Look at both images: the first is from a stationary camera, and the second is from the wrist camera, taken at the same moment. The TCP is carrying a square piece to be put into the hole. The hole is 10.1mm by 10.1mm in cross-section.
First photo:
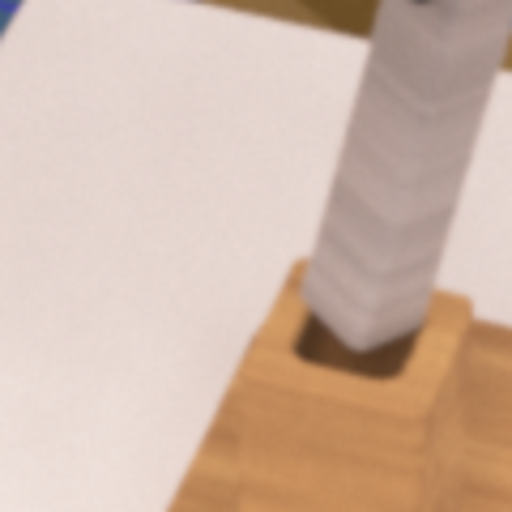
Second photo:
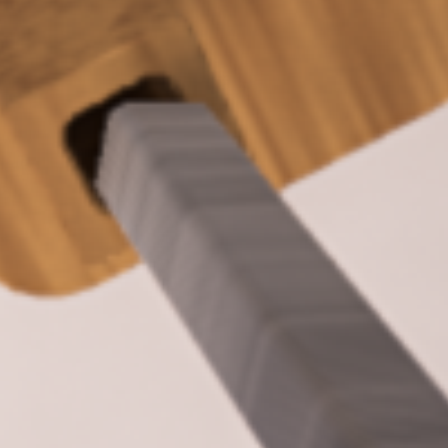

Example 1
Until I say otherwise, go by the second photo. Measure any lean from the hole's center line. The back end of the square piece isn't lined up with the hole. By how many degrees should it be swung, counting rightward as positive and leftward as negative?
-6°
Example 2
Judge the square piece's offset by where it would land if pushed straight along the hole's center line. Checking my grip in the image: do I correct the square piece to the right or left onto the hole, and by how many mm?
Left, 0.9 mm
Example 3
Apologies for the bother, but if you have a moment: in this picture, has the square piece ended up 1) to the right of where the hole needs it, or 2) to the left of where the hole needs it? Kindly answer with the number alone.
1
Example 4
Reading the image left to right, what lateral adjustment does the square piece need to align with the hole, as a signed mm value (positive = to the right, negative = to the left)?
-0.9 mm
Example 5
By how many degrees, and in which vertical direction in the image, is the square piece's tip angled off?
8° up
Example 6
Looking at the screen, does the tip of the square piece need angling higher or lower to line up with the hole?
Lower
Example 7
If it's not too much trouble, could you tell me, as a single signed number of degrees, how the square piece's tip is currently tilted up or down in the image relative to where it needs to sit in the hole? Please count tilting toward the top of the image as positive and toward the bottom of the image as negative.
+8°
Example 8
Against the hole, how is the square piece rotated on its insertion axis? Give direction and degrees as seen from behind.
Clockwise 33°
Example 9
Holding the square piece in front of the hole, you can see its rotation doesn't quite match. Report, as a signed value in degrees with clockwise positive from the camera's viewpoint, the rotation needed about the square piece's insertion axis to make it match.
-33 degrees
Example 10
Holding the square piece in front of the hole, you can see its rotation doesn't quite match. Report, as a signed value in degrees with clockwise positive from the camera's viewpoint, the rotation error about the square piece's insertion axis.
+33 degrees
